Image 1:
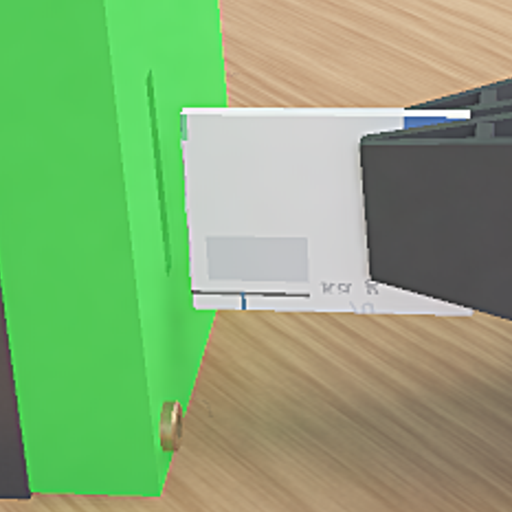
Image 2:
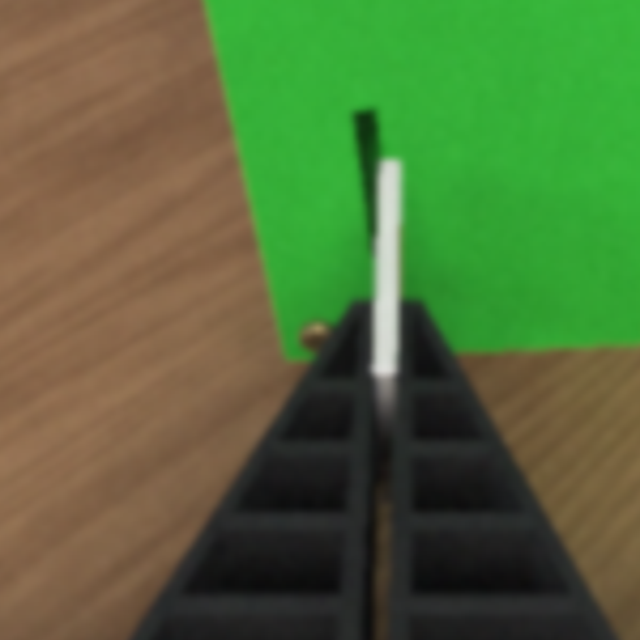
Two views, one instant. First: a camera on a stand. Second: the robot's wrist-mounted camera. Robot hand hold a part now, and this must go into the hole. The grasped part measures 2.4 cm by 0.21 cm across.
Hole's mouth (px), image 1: (159, 174)
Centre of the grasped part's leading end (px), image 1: (187, 208)
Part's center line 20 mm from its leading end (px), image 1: (363, 212)
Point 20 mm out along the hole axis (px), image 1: (336, 174)
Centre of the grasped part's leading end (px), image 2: (391, 231)
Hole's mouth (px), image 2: (374, 188)
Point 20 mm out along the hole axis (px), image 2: (369, 306)
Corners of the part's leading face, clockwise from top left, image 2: (381, 160), (398, 160), (401, 296), (385, 296)
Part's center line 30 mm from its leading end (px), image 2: (387, 427)
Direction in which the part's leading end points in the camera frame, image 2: [0.00, -0.68, 0.73]
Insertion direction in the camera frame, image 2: [0.00, -0.67, 0.74]
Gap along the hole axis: 2.4 mm
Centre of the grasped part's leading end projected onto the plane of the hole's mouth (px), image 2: (392, 218)
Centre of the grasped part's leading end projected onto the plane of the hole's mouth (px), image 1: (166, 208)

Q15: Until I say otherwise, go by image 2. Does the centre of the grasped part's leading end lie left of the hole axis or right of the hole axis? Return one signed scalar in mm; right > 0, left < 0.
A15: 2.4

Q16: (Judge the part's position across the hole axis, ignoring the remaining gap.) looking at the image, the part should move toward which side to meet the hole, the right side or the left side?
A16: the left side

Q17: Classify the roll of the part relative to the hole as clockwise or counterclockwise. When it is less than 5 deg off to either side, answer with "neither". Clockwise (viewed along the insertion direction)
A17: neither

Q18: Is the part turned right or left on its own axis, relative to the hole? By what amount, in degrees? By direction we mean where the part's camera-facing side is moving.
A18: Right, 4 deg

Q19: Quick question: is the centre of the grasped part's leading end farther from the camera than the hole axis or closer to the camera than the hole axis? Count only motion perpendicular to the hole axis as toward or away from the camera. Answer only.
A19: Farther
